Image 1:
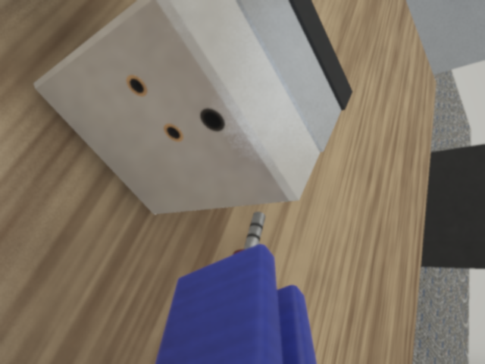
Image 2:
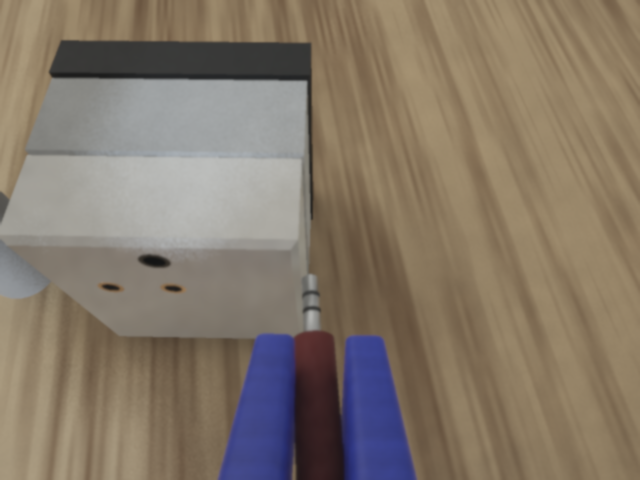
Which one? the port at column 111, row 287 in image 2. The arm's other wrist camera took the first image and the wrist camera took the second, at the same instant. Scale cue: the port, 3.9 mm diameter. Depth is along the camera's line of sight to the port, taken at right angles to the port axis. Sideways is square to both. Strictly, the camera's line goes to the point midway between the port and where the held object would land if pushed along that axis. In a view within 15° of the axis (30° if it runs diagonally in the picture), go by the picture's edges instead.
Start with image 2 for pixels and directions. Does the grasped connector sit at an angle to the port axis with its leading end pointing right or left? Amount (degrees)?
1° left
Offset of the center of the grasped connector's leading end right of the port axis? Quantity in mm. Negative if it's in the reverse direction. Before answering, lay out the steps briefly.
Leading end at (310, 277), port at (111, 287)
Gap along the axis ≈ 0.4 mm
Pushed straight in, it lands at (310, 275)
Its miss has a component of 195.3 px right
Scale that way ≈ 4.83 px/mm
Offset = 195.3 / 4.83 = 40.4 mm
Answer: 40.4
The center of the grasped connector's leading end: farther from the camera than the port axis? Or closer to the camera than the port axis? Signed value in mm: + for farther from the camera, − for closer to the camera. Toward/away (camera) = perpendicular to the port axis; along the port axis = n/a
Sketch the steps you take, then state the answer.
Image 2: leading end at (310, 277), port at (111, 287)
Image 1: leading end at (259, 214), port at (136, 85)
Let g be the gap along the axis, d the offset away from image 2's camera, and s the offset to the right in image 2
s ≈ 40.4 mm
In image 2 it looks -8.7 mm out along the axis: 0.94 g + 0.34 d - 0.06 s = -8.7
In image 1 it looks 44.6 mm across the axis (down is positive): -0.4 d + 0.92 s = 44.6
Solving: g = 0.0 mm, d = -18.6 mm
Answer: -18.6
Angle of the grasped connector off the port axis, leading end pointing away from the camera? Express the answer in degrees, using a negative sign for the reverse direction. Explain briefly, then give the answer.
If it were straight, the grasped connector would be seen about 66° from end-on
It's seen about 56° from end-on
Its back end leans 66 - 56 = 10° closer to the camera, so its leading end points farther from the camera
Answer: 10
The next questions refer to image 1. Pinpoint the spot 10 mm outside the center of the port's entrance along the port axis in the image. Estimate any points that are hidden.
(109, 111)
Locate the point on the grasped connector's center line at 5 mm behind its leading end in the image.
(255, 229)
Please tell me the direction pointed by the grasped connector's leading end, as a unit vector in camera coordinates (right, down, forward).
[0.24, -0.71, 0.66]
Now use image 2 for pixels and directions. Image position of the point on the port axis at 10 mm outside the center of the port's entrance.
(100, 331)
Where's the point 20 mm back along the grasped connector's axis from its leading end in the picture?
(315, 371)
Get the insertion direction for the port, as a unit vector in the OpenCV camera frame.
[0.02, -0.88, 0.47]
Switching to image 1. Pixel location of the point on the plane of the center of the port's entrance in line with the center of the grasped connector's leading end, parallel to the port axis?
(260, 213)
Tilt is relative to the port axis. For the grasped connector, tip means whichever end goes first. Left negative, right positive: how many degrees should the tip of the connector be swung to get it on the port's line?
8°
